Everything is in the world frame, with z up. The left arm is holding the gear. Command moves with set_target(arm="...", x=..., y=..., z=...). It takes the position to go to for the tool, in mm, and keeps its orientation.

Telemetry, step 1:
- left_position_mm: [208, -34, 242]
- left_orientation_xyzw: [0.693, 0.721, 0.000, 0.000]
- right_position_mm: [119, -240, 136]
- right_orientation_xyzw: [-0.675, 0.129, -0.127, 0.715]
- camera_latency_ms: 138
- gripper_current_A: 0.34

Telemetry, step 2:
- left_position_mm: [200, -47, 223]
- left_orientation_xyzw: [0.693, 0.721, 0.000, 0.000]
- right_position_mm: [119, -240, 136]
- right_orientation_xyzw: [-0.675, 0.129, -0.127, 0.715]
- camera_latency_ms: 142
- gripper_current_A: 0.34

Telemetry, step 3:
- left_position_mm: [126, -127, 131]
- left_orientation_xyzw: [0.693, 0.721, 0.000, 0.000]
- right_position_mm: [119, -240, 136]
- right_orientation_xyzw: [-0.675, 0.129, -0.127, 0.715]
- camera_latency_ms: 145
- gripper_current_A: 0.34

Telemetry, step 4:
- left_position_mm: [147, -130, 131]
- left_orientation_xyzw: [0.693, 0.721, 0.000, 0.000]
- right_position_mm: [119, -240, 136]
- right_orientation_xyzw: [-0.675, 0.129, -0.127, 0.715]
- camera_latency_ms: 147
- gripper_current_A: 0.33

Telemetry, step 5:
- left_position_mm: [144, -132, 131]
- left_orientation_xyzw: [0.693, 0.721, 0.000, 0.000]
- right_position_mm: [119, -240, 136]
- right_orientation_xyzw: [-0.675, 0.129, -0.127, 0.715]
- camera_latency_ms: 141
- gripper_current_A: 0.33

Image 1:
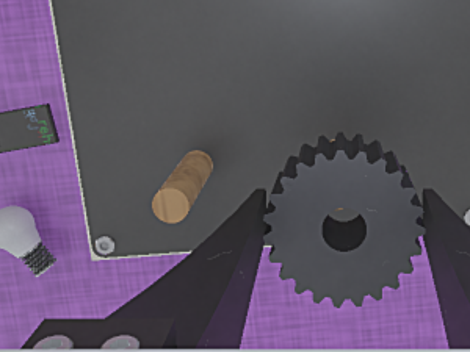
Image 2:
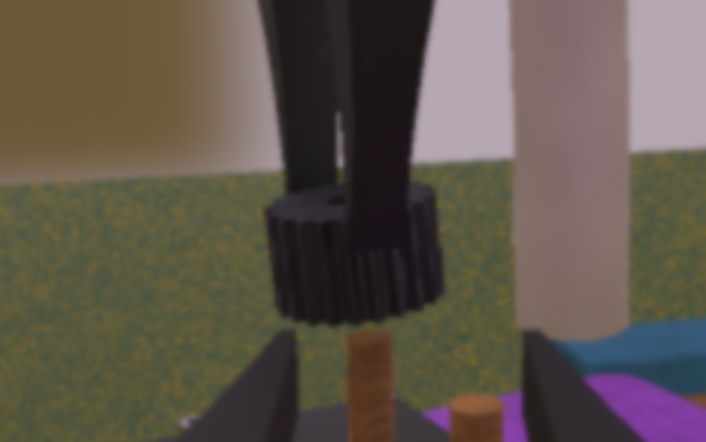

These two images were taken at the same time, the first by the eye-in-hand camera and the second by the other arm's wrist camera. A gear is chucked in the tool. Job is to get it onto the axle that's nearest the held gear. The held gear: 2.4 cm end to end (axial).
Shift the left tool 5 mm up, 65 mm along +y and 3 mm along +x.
set_target(arm="left", x=147, y=-67, z=136)
